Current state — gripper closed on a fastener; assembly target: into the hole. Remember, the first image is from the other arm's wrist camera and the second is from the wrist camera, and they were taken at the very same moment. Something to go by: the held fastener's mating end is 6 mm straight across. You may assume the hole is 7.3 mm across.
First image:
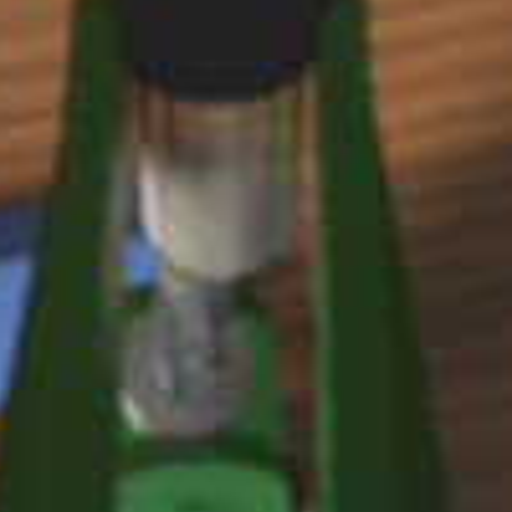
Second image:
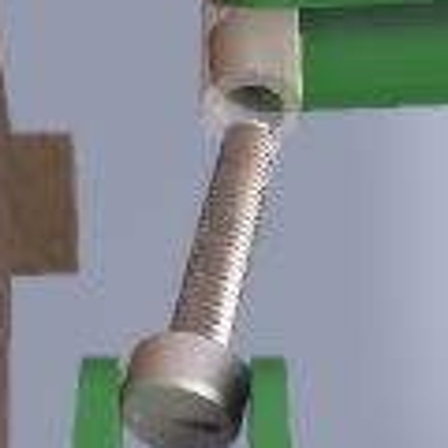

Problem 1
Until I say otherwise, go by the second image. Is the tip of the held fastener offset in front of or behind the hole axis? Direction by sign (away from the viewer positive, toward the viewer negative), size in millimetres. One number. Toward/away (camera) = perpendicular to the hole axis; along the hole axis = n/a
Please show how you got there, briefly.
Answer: The second image: leading end at (251, 138), hole at (251, 110)
The first image: leading end at (196, 251), hole at (222, 207)
Let g be the gap along the axis, d the offset away from the second image's camera, and s the offset to the right in the second image
s ≈ -0.1 mm
In the second image it looks 3.0 mm out along the axis: 0.68 g + 0.73 d = 3.0
In the first image it looks -2.0 mm across the axis (right is positive): 1.0 d + 0.03 s = -2.0
Solving: g = 6.6 mm, d = -2.0 mm
Final answer: -2.0

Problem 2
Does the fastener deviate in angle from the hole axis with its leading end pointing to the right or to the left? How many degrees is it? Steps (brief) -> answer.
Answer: Leading end at (251, 138)
30 mm back along its center line: (195, 353)
If it were straight, that would be at (255, 363)
The difference has a component of 59.9 px to the left
At about 10.74 px/mm, that's 59.9 / 10.74 = 5.6 mm
Its tail end leans asin(5.6 / 30) = 11° that way, so its leading end points to the right
Final answer: 11° right

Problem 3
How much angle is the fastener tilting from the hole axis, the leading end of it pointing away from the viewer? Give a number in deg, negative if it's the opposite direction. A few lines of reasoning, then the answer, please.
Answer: If it were straight, the fastener would be seen about 44° from end-on
It's seen about 43° from end-on
Its tail end leans 44 - 43 = 1° toward the viewer, so its leading end points away from the viewer
Final answer: 1
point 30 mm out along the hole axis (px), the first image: (225, 390)
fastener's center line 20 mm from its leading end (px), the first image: (190, 328)
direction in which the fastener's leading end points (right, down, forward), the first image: [0.05, -0.45, -0.89]
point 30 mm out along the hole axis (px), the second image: (255, 323)
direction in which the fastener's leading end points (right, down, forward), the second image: [0.19, -0.73, 0.66]
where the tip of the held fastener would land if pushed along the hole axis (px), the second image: (250, 97)
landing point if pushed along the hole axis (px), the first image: (194, 208)
